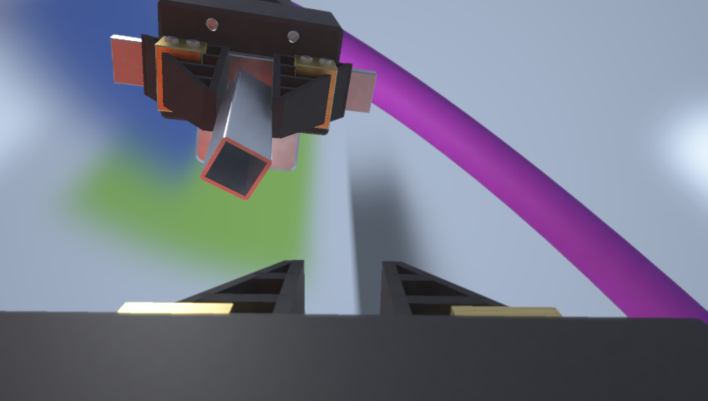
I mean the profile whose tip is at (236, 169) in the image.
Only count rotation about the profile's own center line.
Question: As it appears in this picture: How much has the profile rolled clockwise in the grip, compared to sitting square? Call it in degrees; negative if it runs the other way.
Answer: +25
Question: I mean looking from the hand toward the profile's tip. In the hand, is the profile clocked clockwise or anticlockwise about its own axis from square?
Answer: Anticlockwise
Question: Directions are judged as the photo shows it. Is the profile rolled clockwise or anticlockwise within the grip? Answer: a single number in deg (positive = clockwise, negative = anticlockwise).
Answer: +25
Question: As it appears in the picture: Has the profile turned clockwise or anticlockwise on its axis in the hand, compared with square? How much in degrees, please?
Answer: 25° clockwise
